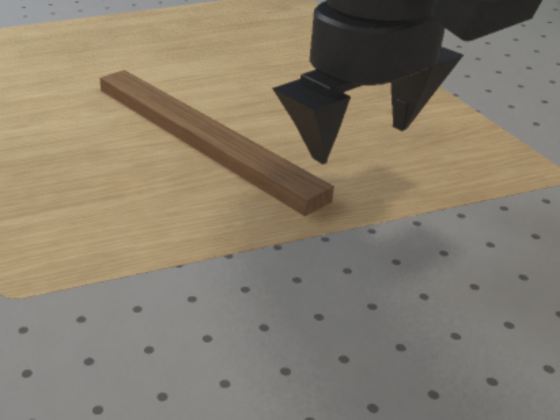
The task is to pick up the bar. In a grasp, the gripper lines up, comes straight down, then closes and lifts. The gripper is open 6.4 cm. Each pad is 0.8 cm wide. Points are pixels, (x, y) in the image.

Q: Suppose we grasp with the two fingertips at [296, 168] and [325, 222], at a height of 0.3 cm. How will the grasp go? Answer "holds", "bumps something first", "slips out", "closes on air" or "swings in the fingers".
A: slips out
